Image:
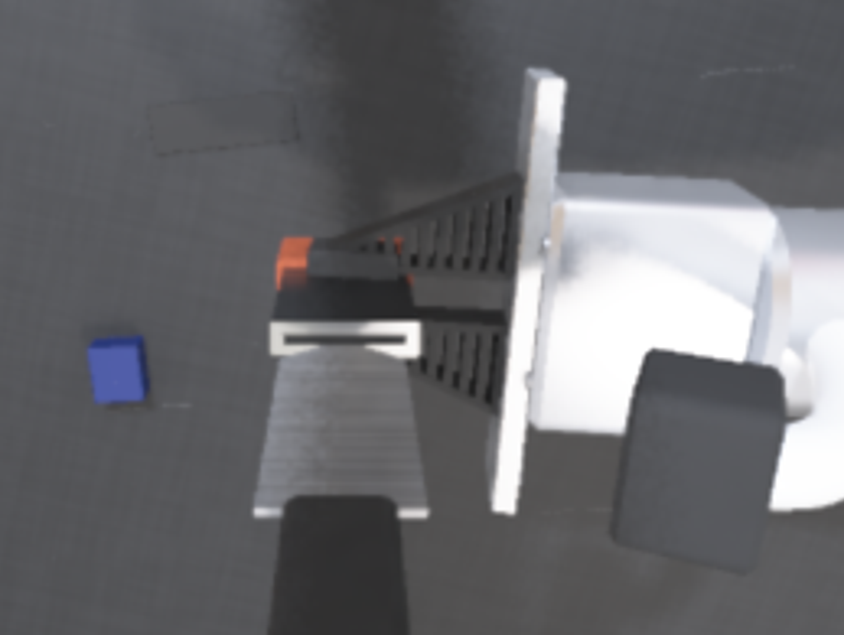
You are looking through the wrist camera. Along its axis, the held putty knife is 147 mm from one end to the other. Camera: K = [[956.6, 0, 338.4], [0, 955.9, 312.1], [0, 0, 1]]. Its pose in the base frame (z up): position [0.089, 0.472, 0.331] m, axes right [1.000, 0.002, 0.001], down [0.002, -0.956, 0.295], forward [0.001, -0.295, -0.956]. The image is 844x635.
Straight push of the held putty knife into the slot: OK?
Yes. It's lined up and straight, so guide it straight in.
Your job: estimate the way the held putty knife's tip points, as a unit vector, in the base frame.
[0.01, 0.04, -1.00]
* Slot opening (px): [344, 339]
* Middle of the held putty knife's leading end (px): [342, 347]
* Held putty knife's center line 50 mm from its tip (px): [341, 461]
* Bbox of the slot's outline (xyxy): [282, 332, 406, 345]
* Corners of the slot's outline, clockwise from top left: [282, 332], [406, 333], [406, 345], [282, 344]
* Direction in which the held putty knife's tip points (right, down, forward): [0.01, -0.33, 0.94]
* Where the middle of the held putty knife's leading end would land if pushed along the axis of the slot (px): [342, 339]
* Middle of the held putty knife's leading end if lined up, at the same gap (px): [344, 347]
